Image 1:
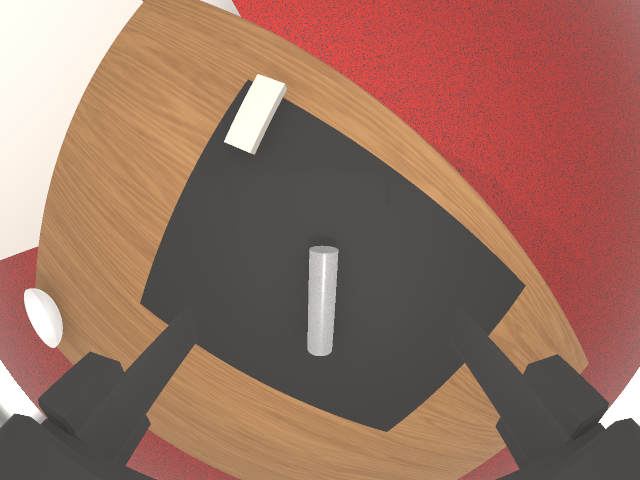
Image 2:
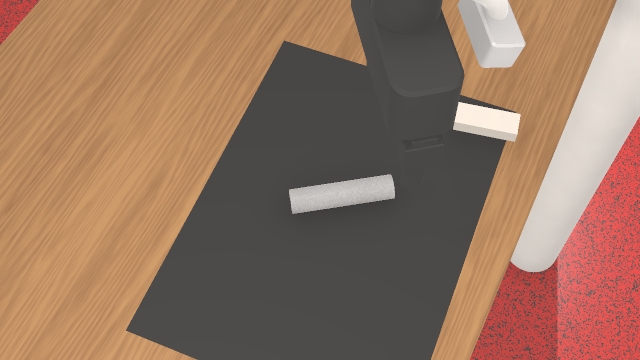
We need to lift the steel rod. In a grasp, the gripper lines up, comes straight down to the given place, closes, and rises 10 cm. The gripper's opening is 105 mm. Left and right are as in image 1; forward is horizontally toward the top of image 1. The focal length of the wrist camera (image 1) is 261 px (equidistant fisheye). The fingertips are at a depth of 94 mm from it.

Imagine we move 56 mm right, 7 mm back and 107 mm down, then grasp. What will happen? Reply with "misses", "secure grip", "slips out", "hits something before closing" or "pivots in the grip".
hits something before closing
